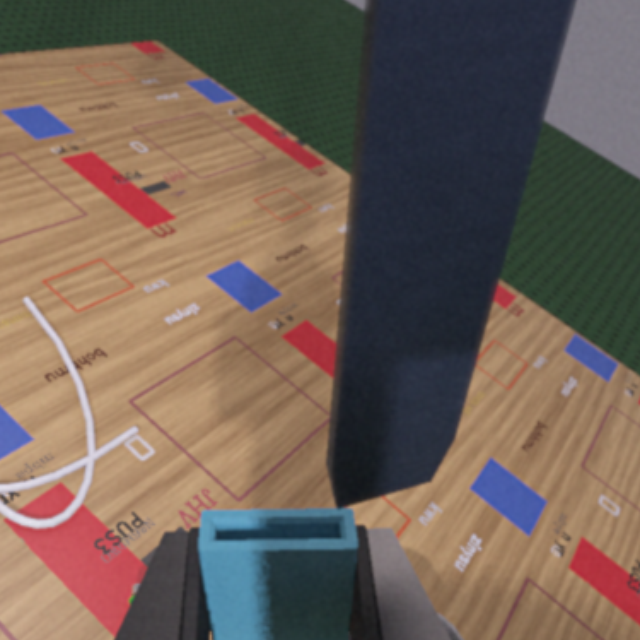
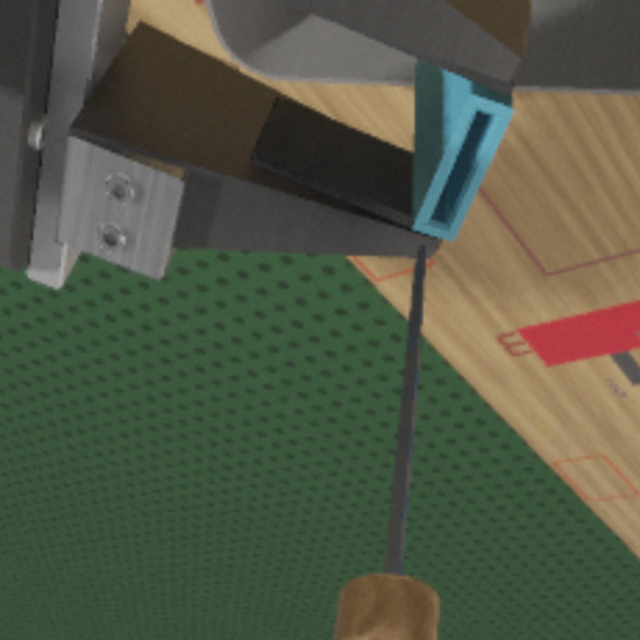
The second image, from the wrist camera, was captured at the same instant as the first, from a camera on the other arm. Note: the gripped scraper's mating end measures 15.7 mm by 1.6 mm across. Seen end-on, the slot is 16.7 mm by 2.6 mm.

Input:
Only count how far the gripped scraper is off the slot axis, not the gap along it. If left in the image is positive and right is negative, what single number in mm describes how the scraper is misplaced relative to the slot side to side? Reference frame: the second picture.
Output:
+6.0 mm
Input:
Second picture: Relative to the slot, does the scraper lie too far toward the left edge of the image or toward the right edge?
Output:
It lies too far toward the left edge.
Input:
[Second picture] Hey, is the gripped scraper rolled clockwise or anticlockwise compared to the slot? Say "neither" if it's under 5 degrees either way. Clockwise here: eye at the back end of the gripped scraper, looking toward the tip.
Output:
anticlockwise
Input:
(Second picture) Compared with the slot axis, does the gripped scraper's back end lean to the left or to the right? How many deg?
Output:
left, 3 degrees
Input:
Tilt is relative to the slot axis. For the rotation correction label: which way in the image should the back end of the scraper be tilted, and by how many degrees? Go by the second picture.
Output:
Right, 3°
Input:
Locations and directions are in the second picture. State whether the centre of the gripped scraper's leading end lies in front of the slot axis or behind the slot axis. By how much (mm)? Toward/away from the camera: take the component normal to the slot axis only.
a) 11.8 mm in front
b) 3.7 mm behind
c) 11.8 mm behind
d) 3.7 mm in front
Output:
c
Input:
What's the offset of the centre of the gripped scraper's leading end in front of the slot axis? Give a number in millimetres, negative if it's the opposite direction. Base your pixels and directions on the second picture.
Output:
-11.8
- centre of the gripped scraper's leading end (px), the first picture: [383, 493]
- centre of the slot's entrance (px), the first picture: [277, 528]
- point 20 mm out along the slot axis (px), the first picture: [274, 420]
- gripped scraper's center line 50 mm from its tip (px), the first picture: [459, 81]
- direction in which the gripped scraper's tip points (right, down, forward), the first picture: [0.02, 0.73, 0.68]
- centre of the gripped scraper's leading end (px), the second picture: [420, 283]
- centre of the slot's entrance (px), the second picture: [461, 172]
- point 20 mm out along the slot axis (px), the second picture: [464, 258]
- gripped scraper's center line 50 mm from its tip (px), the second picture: [396, 541]
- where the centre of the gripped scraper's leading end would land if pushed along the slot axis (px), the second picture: [420, 250]
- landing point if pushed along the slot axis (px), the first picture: [378, 532]
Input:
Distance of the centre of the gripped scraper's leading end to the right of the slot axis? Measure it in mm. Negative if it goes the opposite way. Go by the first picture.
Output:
+13.2
